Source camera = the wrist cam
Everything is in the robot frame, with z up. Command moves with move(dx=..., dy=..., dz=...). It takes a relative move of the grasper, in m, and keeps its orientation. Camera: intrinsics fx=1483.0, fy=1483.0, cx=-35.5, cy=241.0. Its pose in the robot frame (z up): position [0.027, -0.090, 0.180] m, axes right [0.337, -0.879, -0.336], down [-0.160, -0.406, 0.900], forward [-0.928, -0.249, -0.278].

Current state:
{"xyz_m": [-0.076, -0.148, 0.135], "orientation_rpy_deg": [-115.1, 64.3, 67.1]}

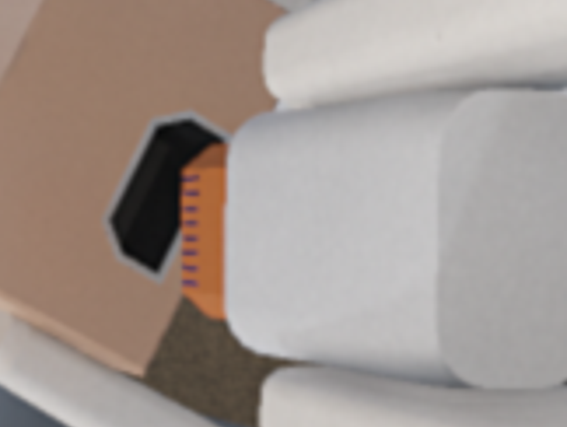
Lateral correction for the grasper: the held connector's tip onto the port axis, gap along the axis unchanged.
move(dx=0.001, dy=0.000, dz=-0.005)
